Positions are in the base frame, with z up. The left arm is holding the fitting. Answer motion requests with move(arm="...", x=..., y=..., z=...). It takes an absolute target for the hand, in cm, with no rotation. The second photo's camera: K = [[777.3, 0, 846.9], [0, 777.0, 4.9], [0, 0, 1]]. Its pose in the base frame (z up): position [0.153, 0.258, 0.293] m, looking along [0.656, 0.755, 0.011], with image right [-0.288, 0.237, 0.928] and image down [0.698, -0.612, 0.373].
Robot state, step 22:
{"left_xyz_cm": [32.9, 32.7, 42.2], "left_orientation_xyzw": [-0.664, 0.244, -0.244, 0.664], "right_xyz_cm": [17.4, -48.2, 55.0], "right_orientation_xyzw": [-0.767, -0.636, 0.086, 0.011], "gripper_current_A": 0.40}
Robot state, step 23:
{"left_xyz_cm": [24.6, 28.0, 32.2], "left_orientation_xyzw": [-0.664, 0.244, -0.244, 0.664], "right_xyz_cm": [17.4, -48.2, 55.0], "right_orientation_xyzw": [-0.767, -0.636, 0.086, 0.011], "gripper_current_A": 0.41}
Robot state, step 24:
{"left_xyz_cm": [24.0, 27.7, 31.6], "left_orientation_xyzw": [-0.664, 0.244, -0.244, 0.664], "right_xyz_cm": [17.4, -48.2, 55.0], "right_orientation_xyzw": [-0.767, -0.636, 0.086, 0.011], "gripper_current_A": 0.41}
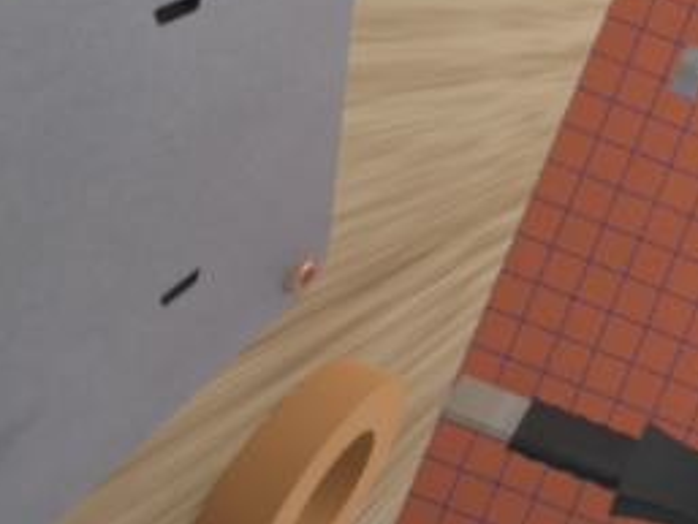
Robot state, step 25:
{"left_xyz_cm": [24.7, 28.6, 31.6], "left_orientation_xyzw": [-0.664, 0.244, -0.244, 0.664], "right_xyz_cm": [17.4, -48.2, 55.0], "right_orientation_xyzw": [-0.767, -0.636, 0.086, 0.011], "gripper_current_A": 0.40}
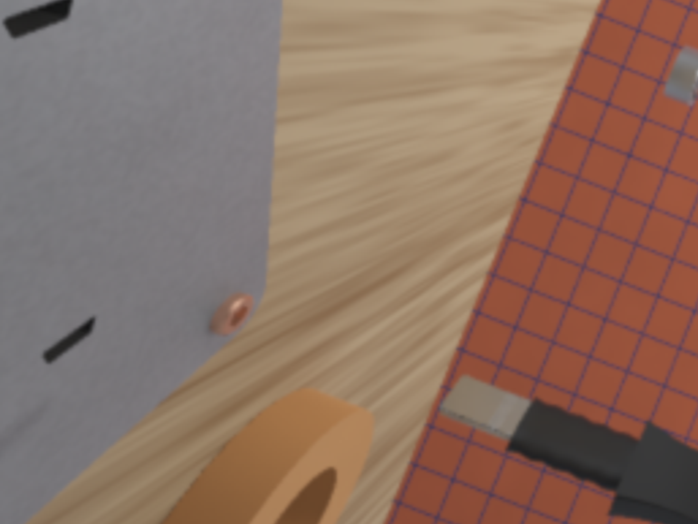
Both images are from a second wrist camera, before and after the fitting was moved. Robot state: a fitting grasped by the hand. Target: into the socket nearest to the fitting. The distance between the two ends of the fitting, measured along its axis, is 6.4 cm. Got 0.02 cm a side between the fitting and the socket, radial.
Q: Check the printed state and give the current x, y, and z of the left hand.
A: [24.7, 28.6, 31.6]
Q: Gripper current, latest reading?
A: 0.40 A
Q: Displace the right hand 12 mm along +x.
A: move(arm="right", x=18.6, y=-48.2, z=55.0)
